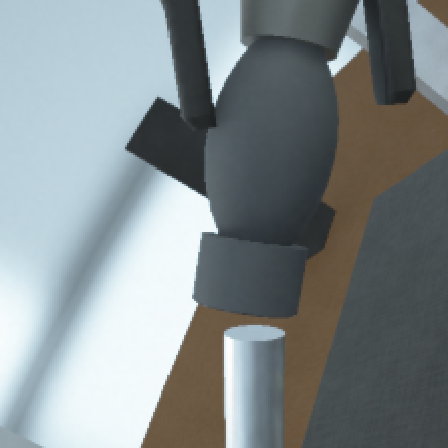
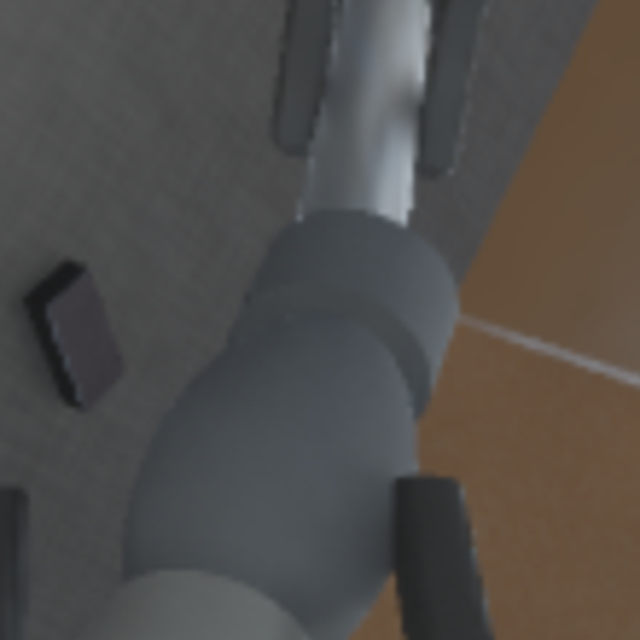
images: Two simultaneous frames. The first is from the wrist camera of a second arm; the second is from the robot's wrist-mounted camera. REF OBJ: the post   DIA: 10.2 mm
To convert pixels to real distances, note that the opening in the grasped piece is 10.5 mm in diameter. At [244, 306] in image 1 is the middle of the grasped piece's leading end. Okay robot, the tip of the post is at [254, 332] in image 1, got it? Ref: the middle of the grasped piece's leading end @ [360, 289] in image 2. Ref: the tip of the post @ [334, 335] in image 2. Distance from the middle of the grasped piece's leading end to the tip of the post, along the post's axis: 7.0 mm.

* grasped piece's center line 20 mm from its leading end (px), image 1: [265, 175]
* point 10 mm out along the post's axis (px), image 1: [254, 274]
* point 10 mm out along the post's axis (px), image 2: [323, 406]
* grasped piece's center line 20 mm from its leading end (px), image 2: [292, 453]
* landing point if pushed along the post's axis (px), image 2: [367, 242]
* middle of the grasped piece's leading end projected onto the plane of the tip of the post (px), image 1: [244, 350]

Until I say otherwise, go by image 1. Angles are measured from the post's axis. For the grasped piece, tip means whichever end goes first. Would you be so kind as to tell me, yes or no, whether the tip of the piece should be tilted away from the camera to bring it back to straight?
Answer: Yes

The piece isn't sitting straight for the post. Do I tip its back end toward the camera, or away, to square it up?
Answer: Toward

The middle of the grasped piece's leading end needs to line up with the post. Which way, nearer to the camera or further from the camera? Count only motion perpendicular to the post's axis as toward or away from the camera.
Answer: further

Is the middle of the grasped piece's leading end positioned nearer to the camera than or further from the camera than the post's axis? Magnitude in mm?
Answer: 9.9 mm nearer

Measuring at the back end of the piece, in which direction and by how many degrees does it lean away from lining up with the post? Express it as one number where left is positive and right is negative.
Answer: -9.0°

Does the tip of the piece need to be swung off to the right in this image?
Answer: Yes.
